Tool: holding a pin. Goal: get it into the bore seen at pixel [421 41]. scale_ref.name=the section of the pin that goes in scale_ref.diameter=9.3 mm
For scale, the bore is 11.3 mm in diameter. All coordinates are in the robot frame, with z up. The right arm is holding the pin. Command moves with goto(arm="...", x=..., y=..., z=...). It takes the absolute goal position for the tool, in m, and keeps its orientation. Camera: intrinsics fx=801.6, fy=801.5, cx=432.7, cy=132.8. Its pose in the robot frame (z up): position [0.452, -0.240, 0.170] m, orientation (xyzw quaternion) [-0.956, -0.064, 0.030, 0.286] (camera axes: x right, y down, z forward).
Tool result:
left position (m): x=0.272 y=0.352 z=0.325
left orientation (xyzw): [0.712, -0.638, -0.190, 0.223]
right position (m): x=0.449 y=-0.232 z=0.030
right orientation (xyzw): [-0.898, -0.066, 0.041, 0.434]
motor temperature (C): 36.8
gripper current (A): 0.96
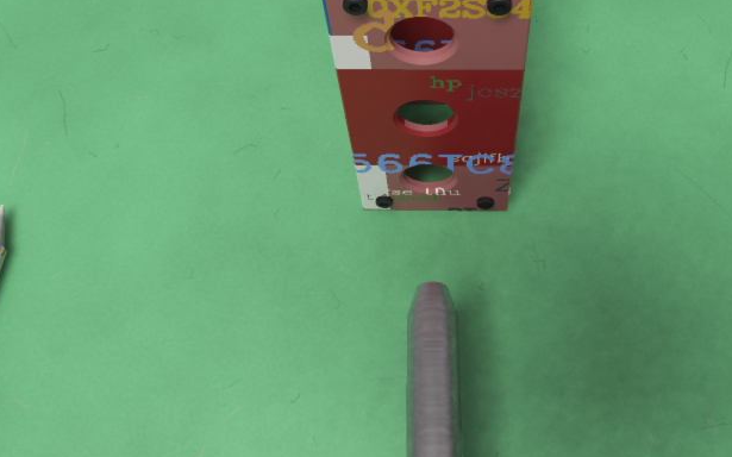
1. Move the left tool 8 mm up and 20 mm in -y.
goto(arm="left", x=0.272, y=0.332, z=0.333)
